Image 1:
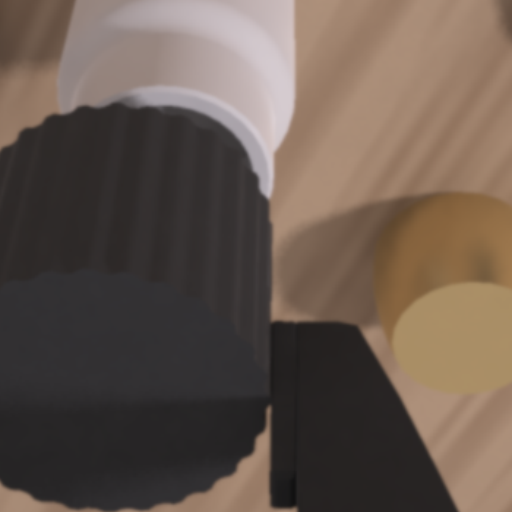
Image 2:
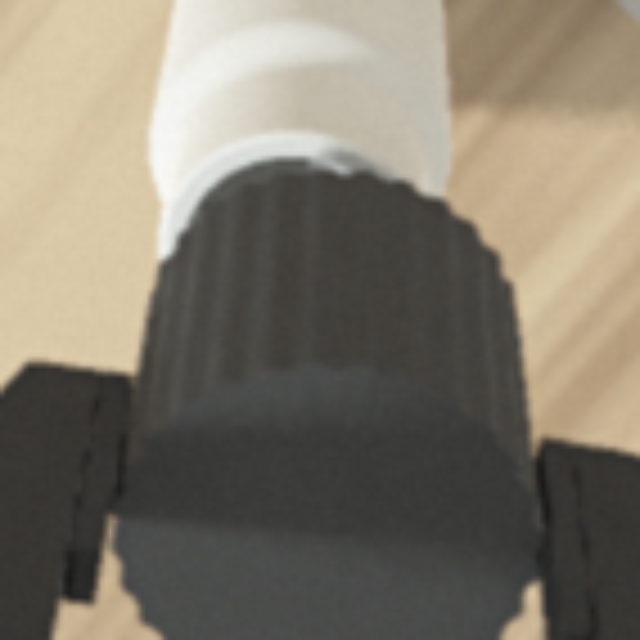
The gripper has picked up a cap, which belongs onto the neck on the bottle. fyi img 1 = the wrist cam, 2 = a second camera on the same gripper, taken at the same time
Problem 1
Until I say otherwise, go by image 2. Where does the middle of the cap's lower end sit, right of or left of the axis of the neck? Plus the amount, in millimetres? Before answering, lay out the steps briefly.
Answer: Leading end at (332, 327), neck at (294, 252)
Gap along the axis ≈ 8.0 mm
Pushed straight on, it lands at (334, 263)
Its miss has a component of 41.1 px right
Scale that way ≈ 13.0 px/mm
Offset = 41.1 / 13.0 = 3.2 mm
Final answer: 3.2 mm right

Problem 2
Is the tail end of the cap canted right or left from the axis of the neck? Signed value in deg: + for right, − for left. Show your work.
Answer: Leading end at (332, 327)
20 mm back along its center line: (326, 518)
If it were straight, that would be at (326, 518)
The difference has a component of 0.0 px right
At about 15.58 px/mm, that's 0.0 / 15.58 = 0.0 mm
Its tail end leans asin(0.0 / 20) = 0° that way
Final answer: 0

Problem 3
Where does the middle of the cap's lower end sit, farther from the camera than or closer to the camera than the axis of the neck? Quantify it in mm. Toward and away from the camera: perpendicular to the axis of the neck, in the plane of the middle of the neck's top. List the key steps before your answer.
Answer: Image 2: leading end at (332, 327), neck at (294, 252)
Image 1: leading end at (125, 225), neck at (166, 178)
Let g be the gap along the axis, d the offset away from image 2's camera, and s the offset to the right in image 2
s ≈ 3.2 mm
In image 2 it looks 5.2 mm out along the axis: 0.57 g + 0.82 d - 0.01 s = 5.2
In image 1 it looks 4.8 mm out along the axis: 0.6 g - 0.77 d + 0.21 s = 4.8
Solving: g = 8.0 mm, d = 0.8 mm
Final answer: 0.8 mm farther
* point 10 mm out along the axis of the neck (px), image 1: (158, 243)
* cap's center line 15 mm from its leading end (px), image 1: (108, 337)
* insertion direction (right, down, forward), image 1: [0.01, -0.59, 0.81]
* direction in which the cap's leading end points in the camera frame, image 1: [0.01, -0.59, 0.81]
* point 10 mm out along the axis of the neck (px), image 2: (289, 332)
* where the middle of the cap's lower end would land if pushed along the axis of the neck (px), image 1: (132, 174)

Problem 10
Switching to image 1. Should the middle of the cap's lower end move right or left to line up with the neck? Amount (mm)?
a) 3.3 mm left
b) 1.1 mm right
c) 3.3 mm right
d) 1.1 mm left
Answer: c

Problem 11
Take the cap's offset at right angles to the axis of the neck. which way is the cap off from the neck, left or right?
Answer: left
